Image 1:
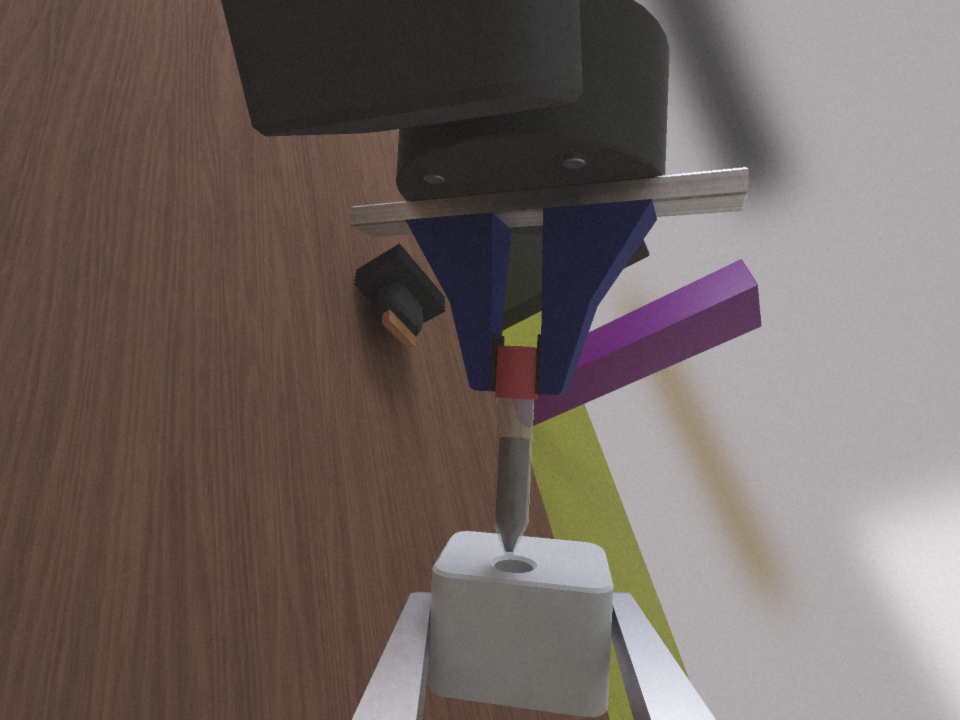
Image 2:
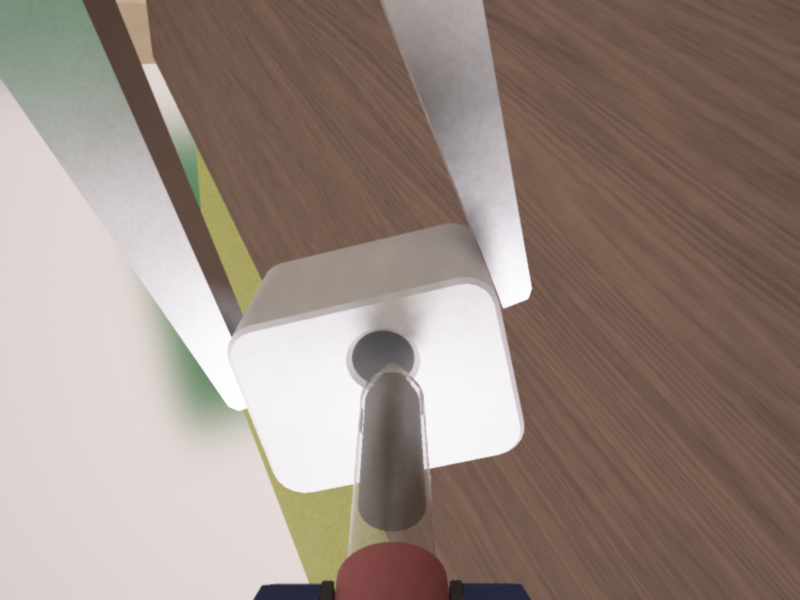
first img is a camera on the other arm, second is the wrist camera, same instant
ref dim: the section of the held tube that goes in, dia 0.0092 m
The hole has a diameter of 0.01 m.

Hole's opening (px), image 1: (513, 563)
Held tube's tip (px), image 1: (508, 554)
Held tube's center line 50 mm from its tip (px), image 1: (518, 357)
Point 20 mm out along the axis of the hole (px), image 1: (517, 484)
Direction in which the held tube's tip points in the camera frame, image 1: [-0.05, 1.00, -0.05]
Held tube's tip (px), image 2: (392, 368)
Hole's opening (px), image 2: (383, 361)
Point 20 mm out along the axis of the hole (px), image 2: (378, 436)
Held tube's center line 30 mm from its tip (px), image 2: (392, 511)
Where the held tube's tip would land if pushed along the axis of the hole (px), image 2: (392, 361)
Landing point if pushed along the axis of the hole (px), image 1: (508, 562)
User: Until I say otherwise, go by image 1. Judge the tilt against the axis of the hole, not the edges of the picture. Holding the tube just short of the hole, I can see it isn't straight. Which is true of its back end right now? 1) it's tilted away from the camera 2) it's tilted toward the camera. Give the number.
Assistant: 1
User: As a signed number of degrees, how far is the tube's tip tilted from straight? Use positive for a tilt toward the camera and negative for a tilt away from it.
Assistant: +3°
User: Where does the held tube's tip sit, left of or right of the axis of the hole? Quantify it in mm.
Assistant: Left, 1.4 mm
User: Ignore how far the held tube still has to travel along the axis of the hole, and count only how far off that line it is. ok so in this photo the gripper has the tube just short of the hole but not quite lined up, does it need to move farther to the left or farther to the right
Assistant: farther to the right
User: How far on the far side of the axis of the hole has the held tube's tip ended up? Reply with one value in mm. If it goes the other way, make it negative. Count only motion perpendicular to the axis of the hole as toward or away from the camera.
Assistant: +0.5
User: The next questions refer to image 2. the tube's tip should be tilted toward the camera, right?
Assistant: no
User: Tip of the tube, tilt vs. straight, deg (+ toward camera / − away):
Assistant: 3°
